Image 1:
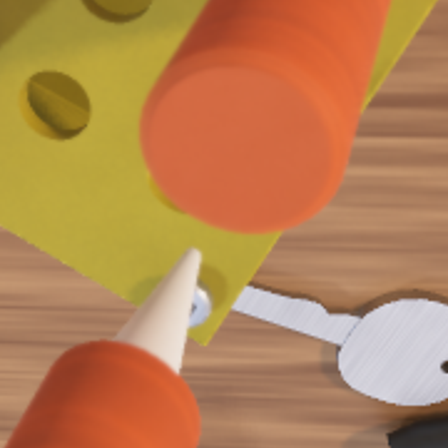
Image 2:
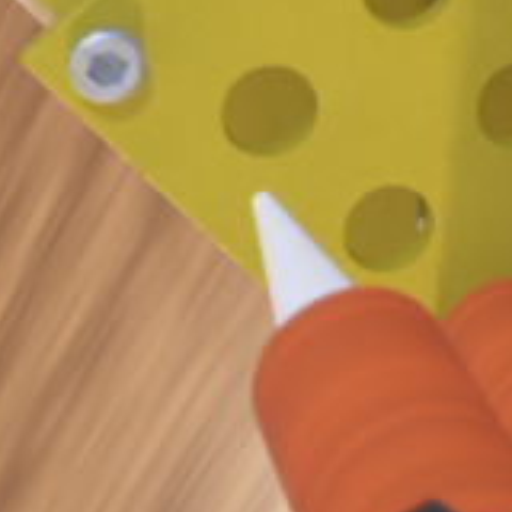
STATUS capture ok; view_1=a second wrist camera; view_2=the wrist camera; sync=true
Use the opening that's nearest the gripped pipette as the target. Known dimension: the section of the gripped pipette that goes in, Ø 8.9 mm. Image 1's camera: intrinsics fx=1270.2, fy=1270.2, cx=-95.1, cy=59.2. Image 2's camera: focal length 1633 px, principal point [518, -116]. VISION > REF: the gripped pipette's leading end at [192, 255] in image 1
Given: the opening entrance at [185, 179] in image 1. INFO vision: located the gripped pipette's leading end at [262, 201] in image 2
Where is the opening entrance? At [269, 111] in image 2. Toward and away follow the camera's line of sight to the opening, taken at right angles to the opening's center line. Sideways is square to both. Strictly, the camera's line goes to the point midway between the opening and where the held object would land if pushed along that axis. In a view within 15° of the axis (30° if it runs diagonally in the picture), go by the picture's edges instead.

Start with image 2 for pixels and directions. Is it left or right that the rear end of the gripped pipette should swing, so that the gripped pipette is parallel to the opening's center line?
left
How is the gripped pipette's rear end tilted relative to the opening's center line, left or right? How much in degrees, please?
1.6° right
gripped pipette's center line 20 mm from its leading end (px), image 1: [149, 347]
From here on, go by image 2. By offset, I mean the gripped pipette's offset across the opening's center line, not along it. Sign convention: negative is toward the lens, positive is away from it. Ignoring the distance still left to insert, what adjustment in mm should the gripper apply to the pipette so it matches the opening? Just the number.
-1.7
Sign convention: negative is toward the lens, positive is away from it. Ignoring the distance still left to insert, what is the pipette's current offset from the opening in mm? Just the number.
1.7
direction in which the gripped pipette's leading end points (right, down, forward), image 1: [0.41, -0.33, 0.85]
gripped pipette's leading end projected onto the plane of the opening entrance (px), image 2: [237, 144]
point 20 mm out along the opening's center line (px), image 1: [144, 261]
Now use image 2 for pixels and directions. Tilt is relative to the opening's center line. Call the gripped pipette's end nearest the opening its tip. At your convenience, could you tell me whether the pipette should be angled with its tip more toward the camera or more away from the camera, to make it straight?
Away
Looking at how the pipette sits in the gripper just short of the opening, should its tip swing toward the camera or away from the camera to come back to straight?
Its tip should swing 2.2° away from the camera.
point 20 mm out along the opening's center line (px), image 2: [309, 190]
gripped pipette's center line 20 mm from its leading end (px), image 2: [315, 306]
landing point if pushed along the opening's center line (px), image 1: [218, 196]
